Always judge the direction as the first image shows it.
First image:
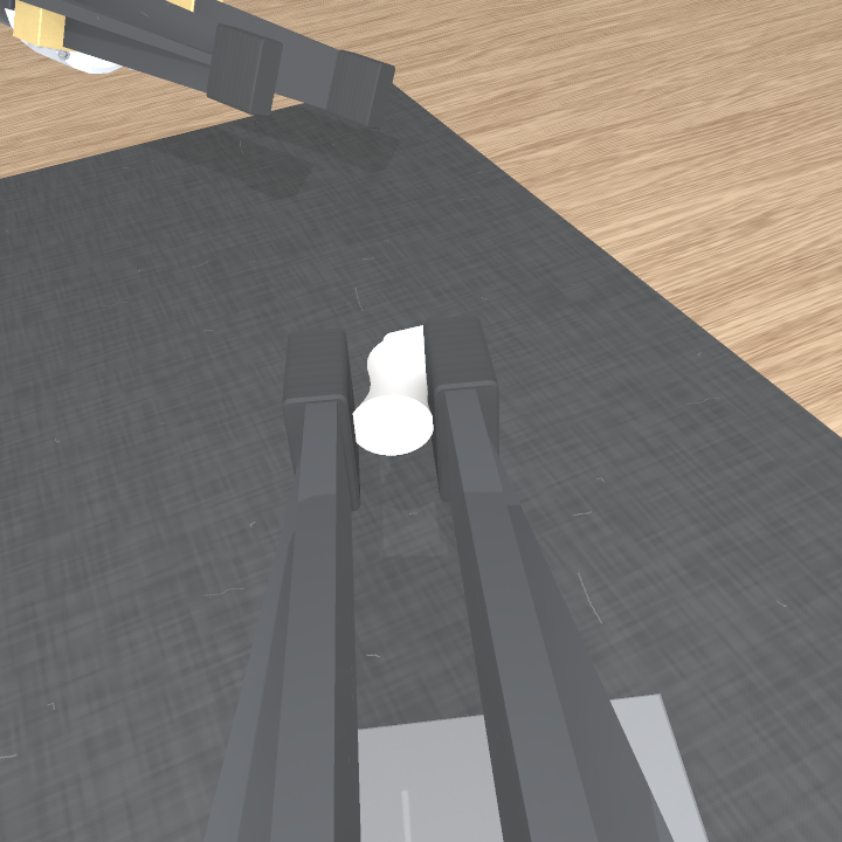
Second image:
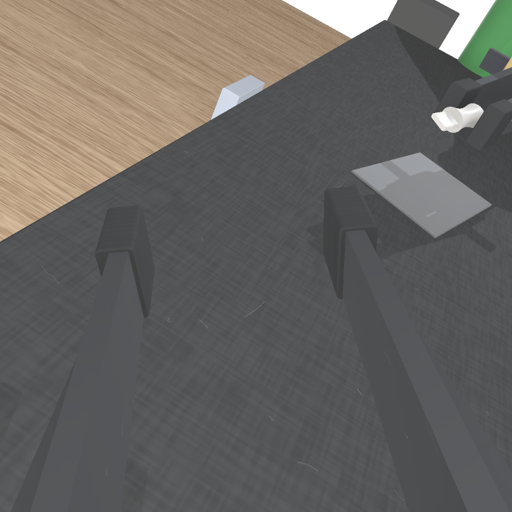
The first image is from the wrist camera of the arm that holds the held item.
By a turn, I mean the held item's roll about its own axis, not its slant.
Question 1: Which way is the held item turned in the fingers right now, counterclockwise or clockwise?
counterclockwise
